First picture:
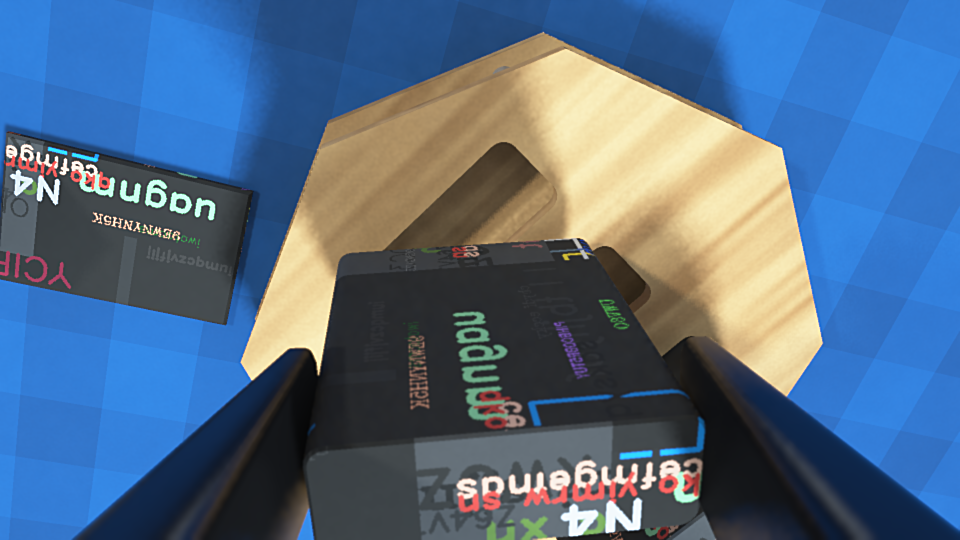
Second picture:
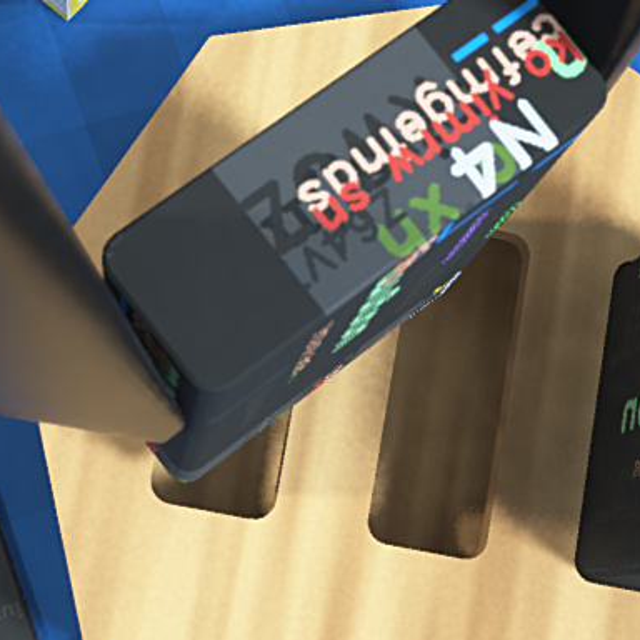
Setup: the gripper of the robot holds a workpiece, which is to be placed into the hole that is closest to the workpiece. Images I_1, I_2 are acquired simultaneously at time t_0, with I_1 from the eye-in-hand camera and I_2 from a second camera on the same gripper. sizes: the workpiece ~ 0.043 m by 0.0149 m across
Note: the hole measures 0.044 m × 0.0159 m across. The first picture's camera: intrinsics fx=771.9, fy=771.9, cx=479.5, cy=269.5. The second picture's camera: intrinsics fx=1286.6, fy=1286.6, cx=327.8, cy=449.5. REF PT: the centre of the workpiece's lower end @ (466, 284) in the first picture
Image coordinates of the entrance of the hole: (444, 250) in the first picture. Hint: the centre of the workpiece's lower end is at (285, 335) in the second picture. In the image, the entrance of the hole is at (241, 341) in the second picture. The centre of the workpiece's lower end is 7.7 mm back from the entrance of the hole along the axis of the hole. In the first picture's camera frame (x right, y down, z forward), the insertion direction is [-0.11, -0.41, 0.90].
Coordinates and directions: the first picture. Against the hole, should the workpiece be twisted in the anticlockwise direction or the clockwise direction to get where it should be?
anticlockwise
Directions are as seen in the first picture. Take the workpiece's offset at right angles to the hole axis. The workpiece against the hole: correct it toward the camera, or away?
toward the camera
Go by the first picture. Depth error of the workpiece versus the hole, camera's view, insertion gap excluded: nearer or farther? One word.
farther
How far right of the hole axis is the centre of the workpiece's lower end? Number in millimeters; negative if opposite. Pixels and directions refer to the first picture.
2.6
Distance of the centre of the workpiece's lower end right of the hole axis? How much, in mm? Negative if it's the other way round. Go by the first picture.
2.6
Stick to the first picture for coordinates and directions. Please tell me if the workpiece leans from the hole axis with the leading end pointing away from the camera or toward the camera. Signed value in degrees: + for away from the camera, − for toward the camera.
2
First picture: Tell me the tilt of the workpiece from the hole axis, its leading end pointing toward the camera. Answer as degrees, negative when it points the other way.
-2
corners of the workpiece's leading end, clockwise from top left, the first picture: (336, 252), (589, 236), (587, 314), (345, 332)
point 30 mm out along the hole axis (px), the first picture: (458, 330)
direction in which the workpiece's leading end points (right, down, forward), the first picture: [-0.10, -0.38, 0.92]
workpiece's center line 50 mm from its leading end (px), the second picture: (354, 192)
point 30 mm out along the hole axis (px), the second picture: (272, 279)
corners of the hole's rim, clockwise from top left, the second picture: (211, 164), (331, 192), (272, 523), (146, 500)
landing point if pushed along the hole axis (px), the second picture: (277, 348)
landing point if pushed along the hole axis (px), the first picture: (462, 266)
